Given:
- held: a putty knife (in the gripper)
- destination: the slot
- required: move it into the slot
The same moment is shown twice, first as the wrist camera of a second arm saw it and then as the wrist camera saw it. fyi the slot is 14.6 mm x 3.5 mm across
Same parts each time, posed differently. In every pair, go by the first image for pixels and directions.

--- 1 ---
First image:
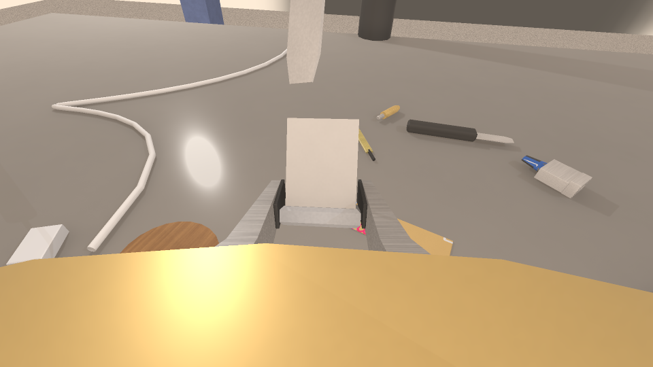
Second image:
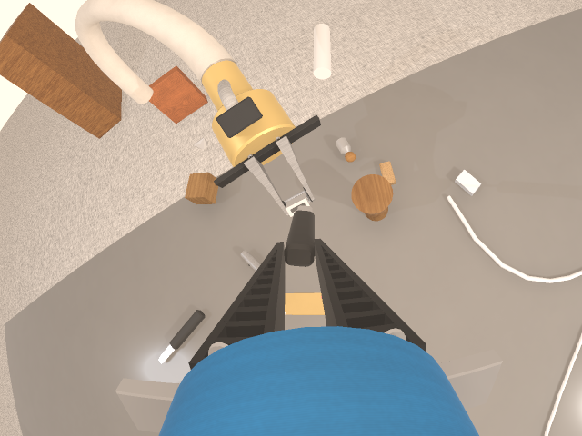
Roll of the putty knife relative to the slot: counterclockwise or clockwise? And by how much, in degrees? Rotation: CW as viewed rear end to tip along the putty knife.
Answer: 31 degrees clockwise

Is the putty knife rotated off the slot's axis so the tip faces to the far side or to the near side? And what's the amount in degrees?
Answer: 3 degrees to the far side

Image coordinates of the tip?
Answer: [300, 83]

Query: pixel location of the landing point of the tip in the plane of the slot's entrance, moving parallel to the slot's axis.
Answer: [299, 120]

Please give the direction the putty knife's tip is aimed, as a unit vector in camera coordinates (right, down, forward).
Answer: [-0.09, 0.99, 0.12]

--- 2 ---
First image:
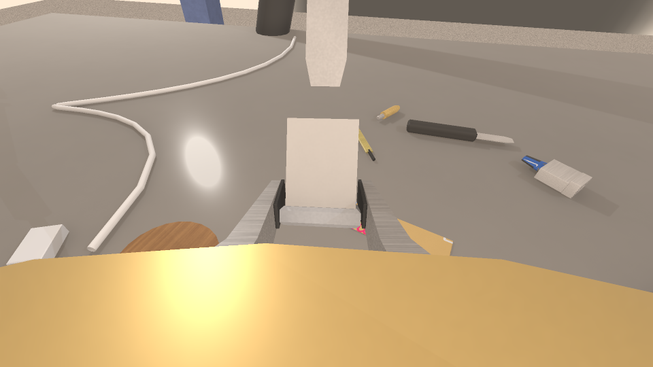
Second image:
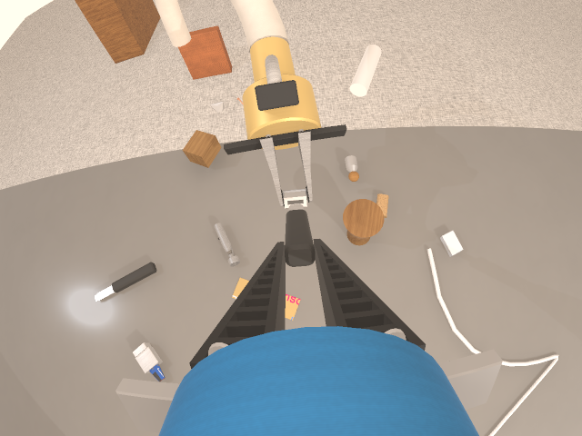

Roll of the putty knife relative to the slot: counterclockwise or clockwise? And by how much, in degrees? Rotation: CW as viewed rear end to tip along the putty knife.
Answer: 0 degrees

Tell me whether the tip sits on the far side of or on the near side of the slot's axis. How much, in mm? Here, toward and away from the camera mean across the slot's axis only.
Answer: 0.0 mm

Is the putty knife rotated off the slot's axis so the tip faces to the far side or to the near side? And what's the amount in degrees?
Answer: 0 degrees

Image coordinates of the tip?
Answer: [325, 86]

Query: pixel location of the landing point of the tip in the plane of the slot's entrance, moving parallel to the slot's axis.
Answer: [324, 121]

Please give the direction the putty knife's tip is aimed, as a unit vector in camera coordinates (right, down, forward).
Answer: [-0.03, 1.00, 0.07]

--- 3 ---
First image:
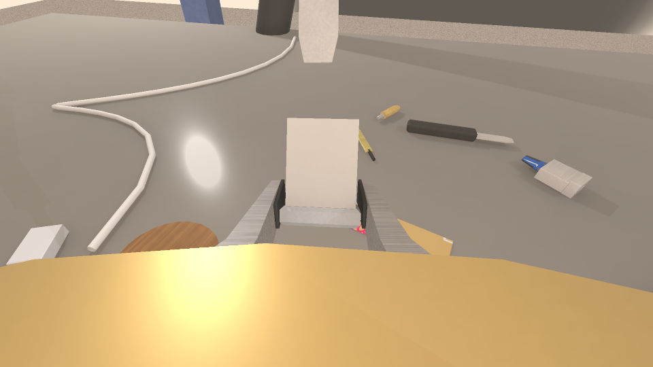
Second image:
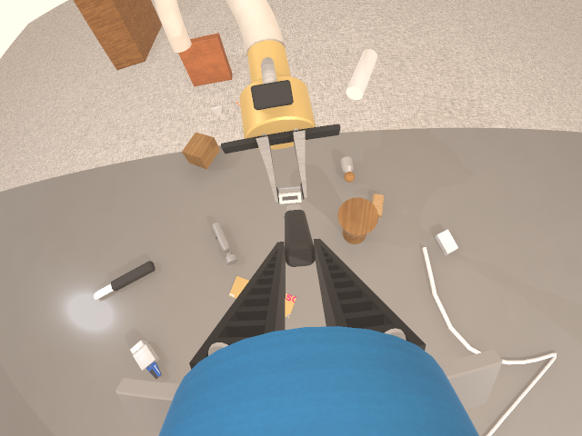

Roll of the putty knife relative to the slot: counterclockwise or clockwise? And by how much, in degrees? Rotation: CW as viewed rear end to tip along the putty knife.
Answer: 0 degrees

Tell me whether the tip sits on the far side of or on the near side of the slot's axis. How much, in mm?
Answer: 3.4 mm to the far side

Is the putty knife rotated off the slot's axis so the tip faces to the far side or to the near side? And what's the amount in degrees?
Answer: 2 degrees to the near side

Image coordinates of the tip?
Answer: [318, 62]

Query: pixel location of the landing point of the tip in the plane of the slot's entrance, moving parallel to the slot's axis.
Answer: [316, 122]

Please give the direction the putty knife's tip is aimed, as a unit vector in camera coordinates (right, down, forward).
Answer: [-0.02, 1.00, 0.04]

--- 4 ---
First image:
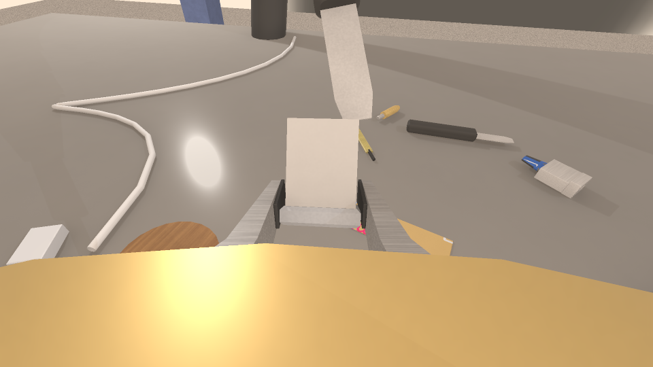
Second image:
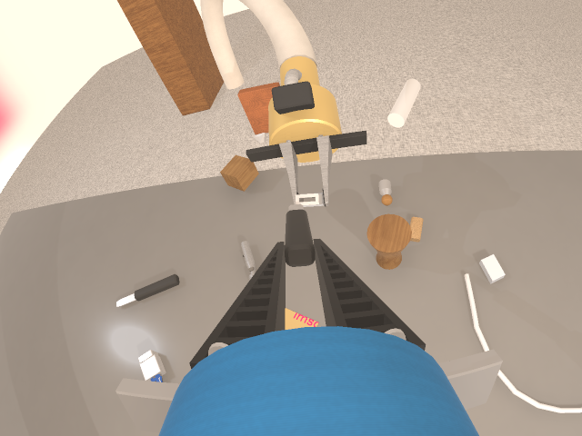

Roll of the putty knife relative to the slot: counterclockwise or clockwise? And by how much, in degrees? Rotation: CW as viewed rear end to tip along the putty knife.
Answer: 0 degrees

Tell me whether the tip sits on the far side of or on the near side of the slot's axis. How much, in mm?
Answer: 3.7 mm to the far side

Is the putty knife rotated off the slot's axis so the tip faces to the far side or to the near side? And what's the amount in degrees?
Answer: 14 degrees to the near side

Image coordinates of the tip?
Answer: [357, 120]

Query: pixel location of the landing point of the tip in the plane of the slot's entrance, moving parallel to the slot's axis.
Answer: [357, 123]

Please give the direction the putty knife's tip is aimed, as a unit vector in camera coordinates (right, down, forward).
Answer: [0.14, 0.97, -0.18]
